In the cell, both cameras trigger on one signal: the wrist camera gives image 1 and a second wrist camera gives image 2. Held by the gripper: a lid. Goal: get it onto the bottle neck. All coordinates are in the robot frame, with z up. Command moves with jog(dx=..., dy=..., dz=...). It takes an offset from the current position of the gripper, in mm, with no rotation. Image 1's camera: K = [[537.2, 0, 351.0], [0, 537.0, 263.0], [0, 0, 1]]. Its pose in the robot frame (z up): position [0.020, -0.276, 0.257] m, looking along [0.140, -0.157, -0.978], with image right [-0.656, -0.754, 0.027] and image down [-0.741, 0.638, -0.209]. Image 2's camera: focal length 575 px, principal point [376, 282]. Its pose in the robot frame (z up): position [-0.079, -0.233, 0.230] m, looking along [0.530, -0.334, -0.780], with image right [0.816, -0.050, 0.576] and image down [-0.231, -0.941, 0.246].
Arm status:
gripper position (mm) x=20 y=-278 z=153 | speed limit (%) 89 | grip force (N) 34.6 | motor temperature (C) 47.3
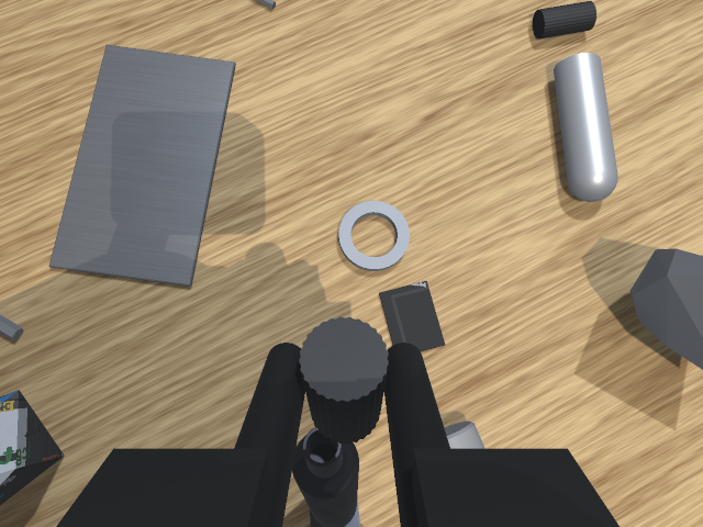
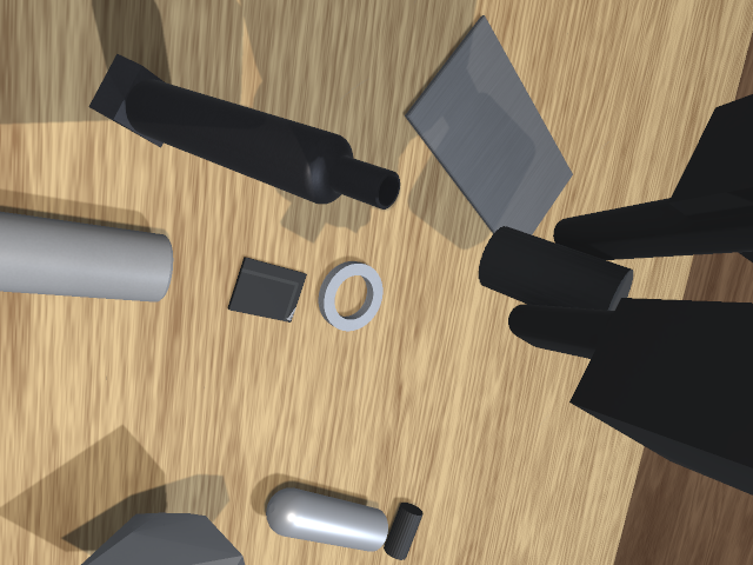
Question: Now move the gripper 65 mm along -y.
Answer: jog(dx=0, dy=-65, dz=0)
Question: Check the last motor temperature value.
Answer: 47.3 C
